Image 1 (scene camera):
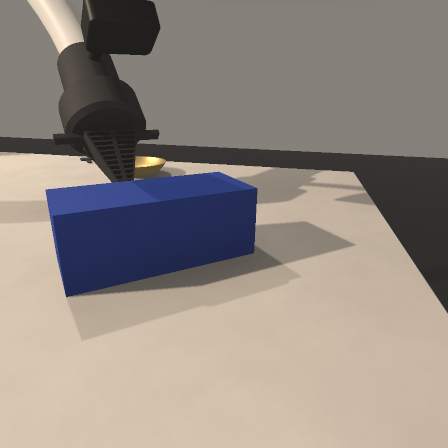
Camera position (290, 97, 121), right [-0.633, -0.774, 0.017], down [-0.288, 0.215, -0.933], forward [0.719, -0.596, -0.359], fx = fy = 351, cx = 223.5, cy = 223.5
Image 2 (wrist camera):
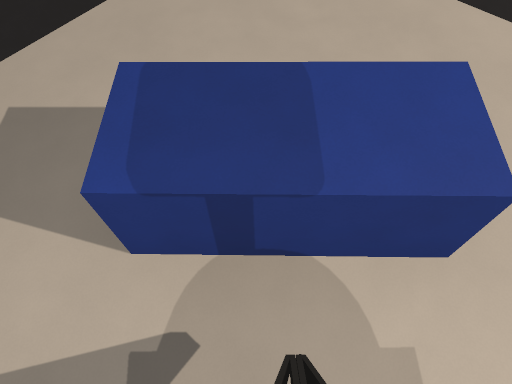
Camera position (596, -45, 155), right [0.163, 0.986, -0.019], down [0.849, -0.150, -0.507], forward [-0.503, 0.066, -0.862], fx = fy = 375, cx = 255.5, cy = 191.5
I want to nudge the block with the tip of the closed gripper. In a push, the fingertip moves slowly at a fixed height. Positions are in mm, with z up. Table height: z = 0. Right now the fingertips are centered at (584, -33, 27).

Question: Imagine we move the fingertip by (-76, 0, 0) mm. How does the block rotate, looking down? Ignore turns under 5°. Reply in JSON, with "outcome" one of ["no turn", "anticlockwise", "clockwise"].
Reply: {"outcome": "clockwise"}

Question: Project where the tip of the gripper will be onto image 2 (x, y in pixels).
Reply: (255, 163)

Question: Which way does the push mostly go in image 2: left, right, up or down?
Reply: up

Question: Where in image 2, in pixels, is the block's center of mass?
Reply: (289, 163)

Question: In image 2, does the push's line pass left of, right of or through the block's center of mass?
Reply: Left of it
